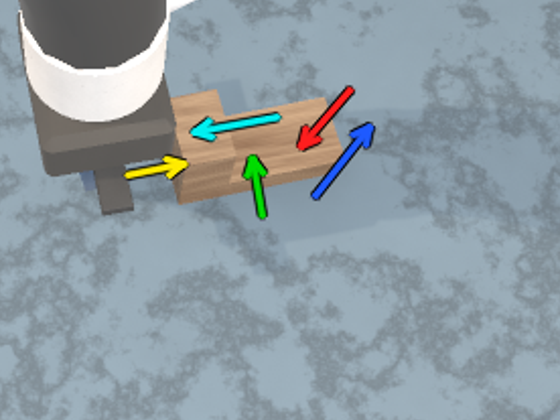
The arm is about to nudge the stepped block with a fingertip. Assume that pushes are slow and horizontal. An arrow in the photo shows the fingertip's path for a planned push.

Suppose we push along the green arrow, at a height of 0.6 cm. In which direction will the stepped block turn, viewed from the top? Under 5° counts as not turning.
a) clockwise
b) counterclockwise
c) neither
b
